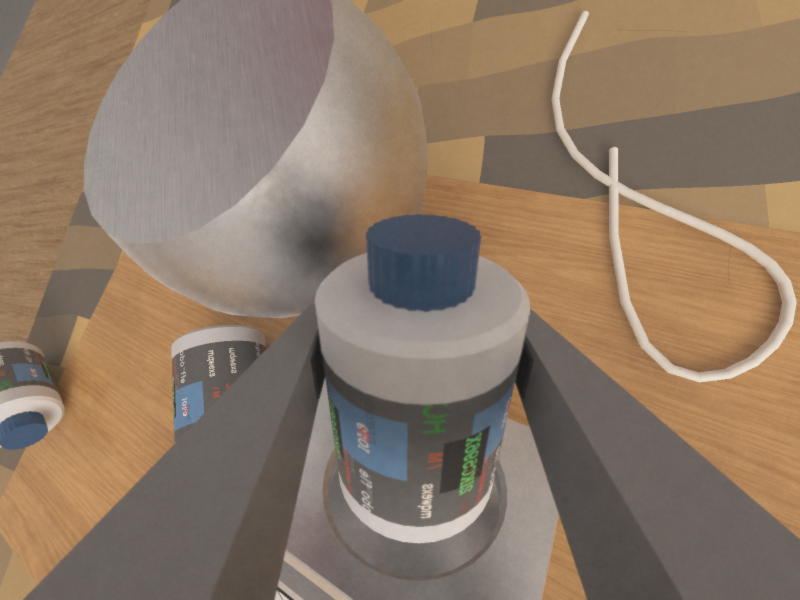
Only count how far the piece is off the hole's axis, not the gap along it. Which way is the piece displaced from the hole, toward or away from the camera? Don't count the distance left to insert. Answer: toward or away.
toward
